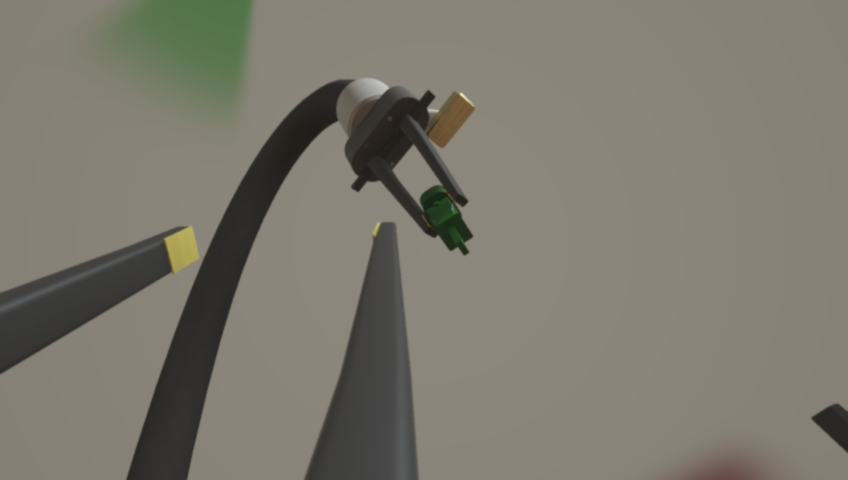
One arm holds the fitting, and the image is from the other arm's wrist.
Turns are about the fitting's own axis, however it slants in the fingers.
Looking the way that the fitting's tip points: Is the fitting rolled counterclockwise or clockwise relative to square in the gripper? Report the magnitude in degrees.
17° counterclockwise
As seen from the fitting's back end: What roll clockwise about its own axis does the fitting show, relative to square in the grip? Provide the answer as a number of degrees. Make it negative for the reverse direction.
-17
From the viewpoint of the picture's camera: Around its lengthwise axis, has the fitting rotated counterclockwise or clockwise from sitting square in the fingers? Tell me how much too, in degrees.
17° clockwise
